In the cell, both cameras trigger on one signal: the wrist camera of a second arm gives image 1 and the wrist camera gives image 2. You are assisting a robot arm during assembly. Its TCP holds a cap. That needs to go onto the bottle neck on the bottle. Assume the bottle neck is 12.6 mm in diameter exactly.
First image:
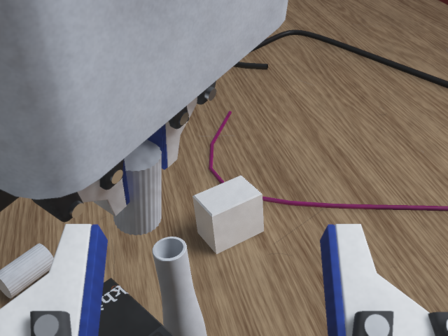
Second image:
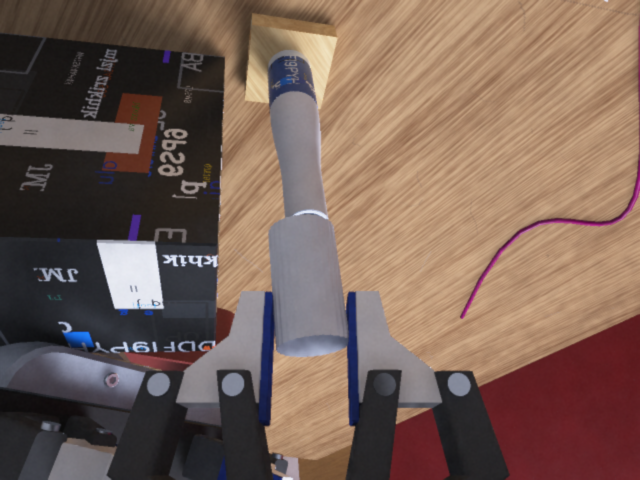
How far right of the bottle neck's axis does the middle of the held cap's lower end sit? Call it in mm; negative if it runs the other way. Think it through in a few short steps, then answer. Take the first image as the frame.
Leading end at [137, 217], bottle neck at [169, 248]
Gap along the axis ≈ 11.6 mm
Pushed straight on, it lands at [143, 241]
Its miss has a component of 24.3 px left
Scale that way ≈ 2.76 px/mm
Offset = 24.3 / 2.76 = 8.8 mm
So: -8.8
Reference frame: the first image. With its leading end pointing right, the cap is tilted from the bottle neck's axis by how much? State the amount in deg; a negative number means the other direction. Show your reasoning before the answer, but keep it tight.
Leading end at [137, 217]
20 mm back along its center line: [135, 176]
If it were straight, that would be at [127, 172]
The difference has a component of 7.7 px right
At about 3.04 px/mm, that's 7.7 / 3.04 = 2.5 mm
Its tail end leans asin(2.5 / 20) = 7° that way, so its leading end points left
So: -7
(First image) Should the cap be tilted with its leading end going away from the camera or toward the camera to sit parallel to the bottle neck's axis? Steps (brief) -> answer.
Leading end at [137, 217]
20 mm back along its center line: [135, 176]
If it were straight, that would be at [127, 172]
The difference has a component of 4.8 px toward the camera
At about 1.71 px/mm, that's 4.8 / 1.71 = 2.8 mm
Its tail end leans asin(2.8 / 20) = 8° that way, so its leading end points away from the camera
So: Toward
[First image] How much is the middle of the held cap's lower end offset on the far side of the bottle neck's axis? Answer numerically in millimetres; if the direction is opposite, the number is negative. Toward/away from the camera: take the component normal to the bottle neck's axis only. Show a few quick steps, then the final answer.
The first image: leading end at [137, 217], bottle neck at [169, 248]
The second image: leading end at [301, 231], bottle neck at [307, 224]
Let g be the gap along the axis, d the offset away from the first image's camera, and s the offset to the right in the first image
s ≈ -8.8 mm
In the first image it looks 12.9 mm out along the axis: 0.73 g + 0.69 d + 0.02 s = 12.9
In the second image it looks 1.5 mm out along the axis: 0.75 g - 0.48 d + 0.45 s = 1.5
Solving: g = 11.6 mm, d = 6.7 mm
So: +6.7
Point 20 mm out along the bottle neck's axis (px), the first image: [161, 205]
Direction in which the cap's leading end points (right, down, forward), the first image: [-0.08, 0.74, 0.66]
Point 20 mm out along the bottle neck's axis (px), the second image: [314, 282]
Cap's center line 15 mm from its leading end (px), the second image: [306, 285]
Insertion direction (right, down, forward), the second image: [-0.10, -0.77, 0.63]
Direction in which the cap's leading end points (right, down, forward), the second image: [-0.11, -0.87, 0.47]
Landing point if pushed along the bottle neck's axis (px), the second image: [297, 199]
